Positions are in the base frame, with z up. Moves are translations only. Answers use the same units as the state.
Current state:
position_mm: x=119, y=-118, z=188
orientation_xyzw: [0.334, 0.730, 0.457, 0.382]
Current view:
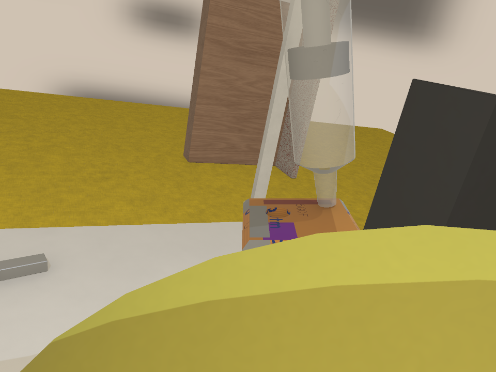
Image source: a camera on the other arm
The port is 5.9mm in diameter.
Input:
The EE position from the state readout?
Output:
x=119, y=-118, z=188

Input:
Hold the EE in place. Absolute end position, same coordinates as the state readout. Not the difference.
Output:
x=119, y=-118, z=188

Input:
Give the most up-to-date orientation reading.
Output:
[0.334, 0.730, 0.457, 0.382]
